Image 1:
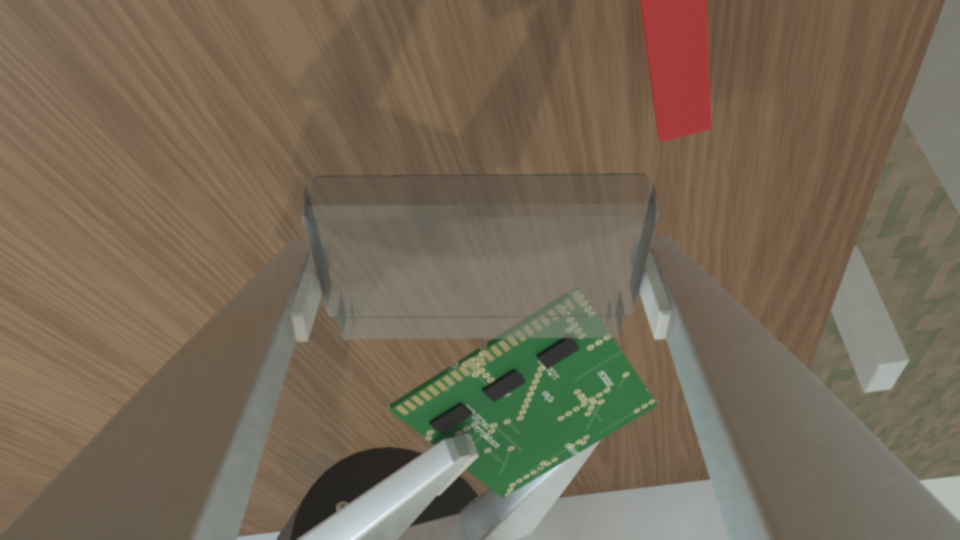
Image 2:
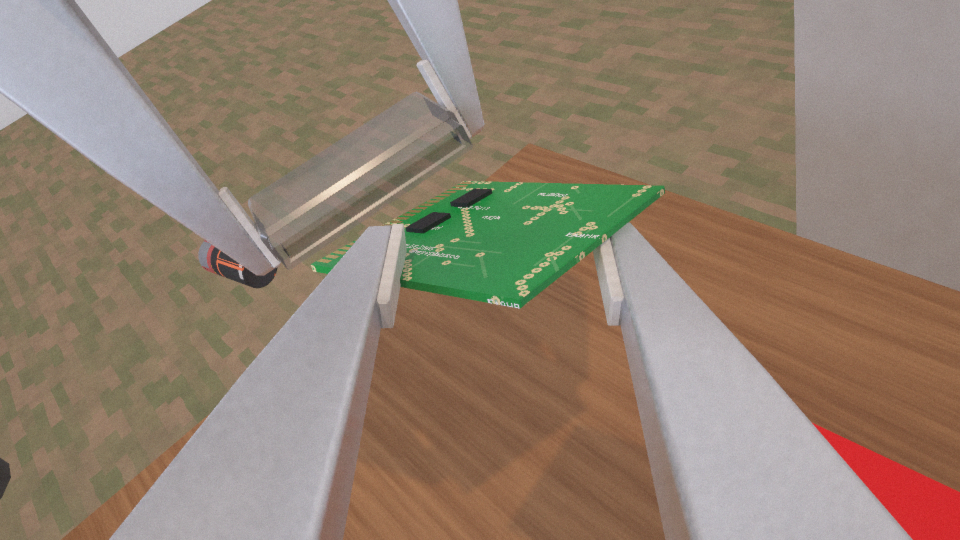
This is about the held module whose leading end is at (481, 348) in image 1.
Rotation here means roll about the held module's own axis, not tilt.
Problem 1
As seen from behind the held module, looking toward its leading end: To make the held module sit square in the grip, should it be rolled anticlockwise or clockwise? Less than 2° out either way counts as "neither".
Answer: clockwise
